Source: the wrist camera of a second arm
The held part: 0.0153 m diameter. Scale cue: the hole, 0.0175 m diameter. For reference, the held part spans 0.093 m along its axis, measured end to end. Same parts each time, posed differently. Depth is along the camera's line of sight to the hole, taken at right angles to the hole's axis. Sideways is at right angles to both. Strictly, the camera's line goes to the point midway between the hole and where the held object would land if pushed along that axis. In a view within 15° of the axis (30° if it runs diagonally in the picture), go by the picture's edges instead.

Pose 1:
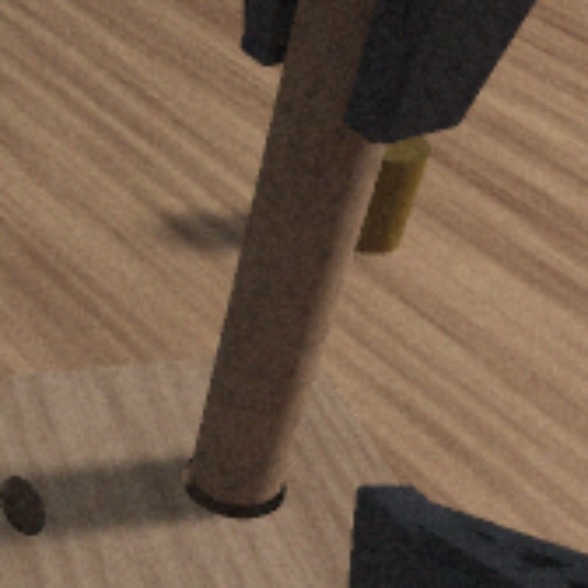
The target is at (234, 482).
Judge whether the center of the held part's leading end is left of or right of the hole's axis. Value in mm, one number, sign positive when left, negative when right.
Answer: 0.0
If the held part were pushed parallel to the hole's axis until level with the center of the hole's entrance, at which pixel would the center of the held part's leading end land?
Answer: (234, 482)
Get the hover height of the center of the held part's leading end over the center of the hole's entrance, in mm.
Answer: 0.1

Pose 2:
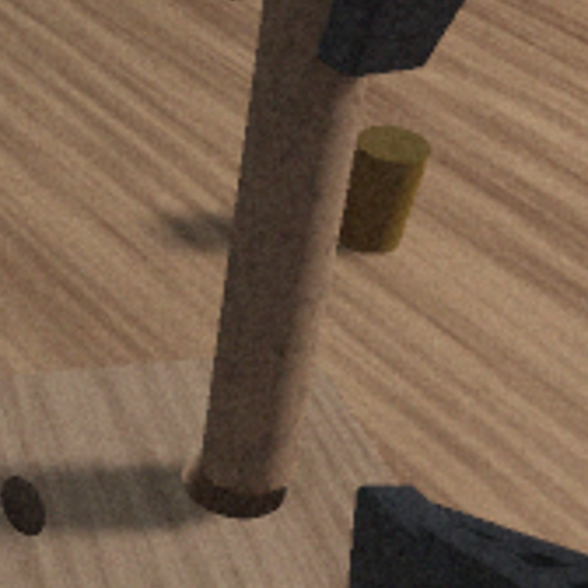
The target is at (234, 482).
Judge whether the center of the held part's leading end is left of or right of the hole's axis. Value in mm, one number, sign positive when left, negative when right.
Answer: -1.6
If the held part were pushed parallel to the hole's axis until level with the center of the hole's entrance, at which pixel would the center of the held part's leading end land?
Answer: (241, 491)
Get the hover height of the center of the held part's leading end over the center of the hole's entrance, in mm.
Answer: 3.0

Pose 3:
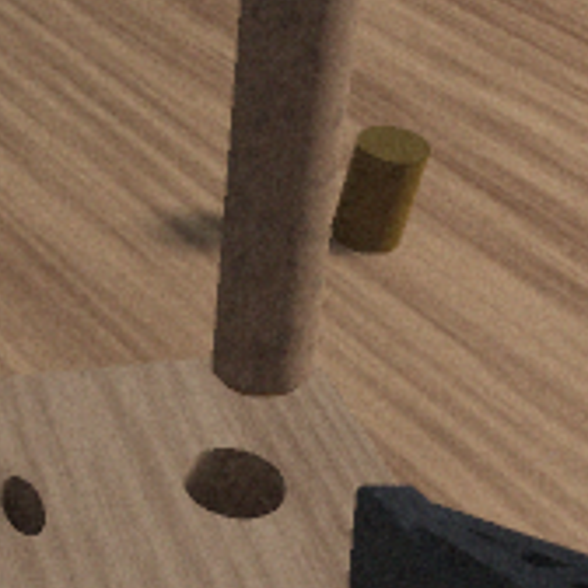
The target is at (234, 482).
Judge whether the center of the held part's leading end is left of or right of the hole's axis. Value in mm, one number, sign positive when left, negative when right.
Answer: 0.2
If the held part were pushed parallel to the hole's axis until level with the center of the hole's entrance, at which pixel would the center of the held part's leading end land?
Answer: (233, 478)
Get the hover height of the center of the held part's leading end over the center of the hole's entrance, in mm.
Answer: 20.9

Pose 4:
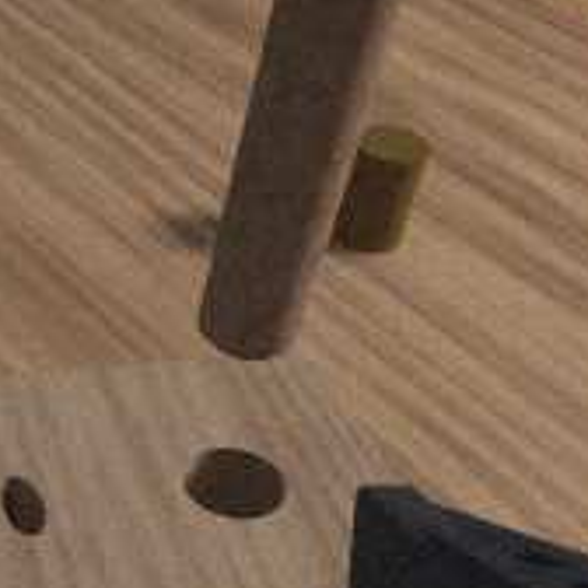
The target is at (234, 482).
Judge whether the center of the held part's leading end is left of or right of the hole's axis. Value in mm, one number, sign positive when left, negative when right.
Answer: 4.2
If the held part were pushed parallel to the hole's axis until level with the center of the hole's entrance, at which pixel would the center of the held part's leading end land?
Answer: (211, 471)
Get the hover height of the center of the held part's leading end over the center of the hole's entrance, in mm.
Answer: 27.6

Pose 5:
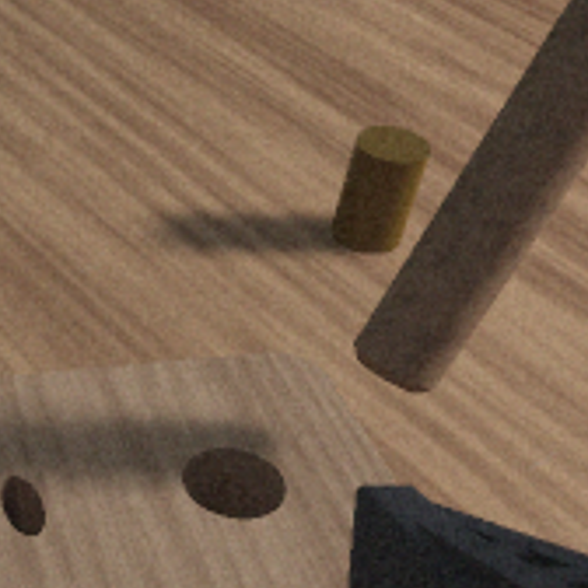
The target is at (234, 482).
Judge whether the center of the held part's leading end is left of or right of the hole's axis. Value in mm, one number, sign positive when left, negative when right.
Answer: -18.6
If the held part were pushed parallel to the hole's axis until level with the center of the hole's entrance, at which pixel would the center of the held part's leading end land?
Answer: (365, 437)
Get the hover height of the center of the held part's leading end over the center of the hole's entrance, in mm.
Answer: 13.5

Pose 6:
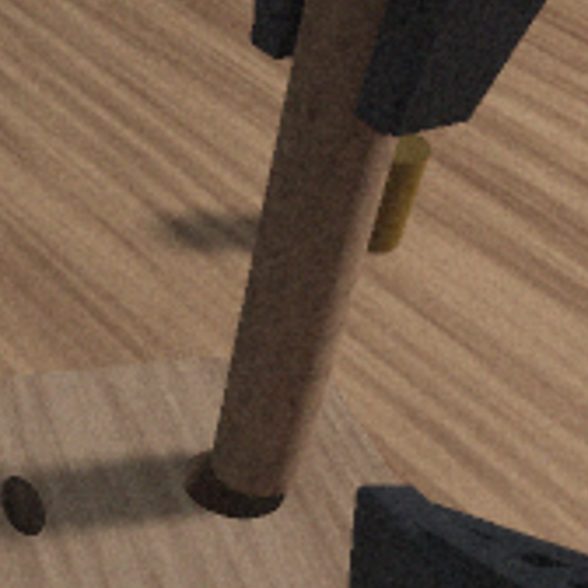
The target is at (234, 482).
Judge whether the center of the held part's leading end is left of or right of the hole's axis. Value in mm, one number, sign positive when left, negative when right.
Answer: -2.8
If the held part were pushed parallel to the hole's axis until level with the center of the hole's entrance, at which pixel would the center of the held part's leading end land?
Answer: (253, 476)
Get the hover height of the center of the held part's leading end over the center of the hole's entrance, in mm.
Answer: 0.9

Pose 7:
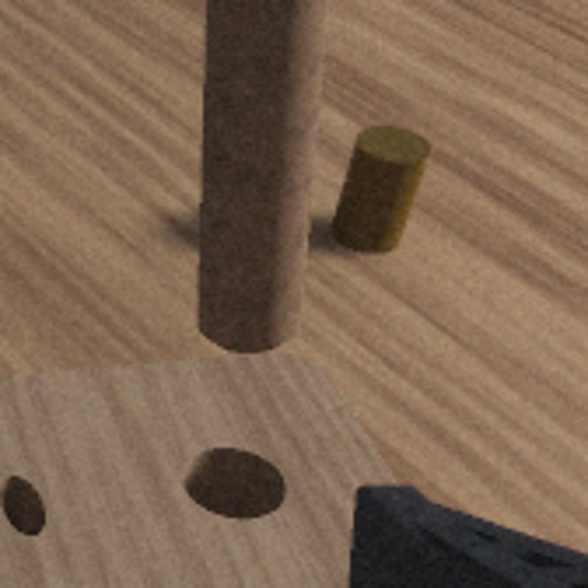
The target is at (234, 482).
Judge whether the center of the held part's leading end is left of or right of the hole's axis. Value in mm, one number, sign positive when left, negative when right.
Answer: 3.8
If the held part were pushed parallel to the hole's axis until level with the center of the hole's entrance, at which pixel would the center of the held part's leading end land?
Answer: (212, 475)
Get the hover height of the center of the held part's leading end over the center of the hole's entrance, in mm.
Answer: 29.1

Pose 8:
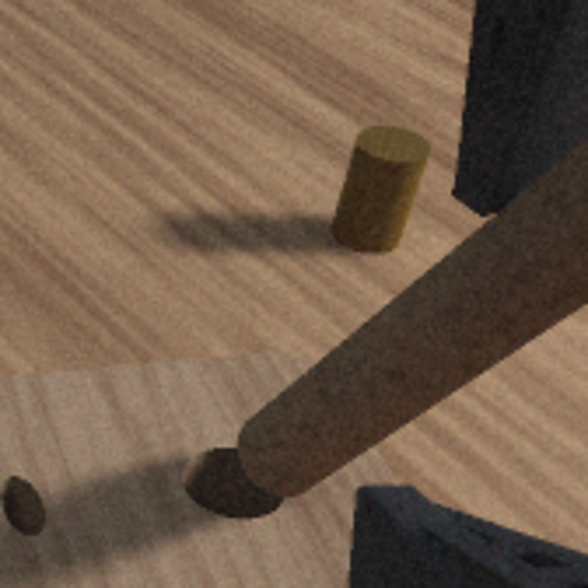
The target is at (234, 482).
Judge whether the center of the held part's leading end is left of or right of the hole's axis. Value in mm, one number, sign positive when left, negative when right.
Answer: -5.0
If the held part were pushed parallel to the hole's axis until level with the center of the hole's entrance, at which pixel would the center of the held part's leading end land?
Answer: (268, 471)
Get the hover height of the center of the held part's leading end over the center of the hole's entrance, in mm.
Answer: 2.8
